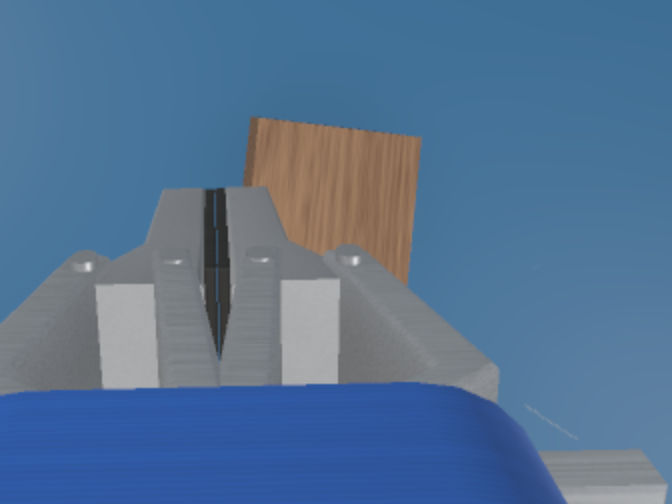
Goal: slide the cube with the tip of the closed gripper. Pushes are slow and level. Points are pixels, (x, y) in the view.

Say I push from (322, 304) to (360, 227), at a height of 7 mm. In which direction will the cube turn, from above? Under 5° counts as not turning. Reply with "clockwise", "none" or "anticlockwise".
anticlockwise
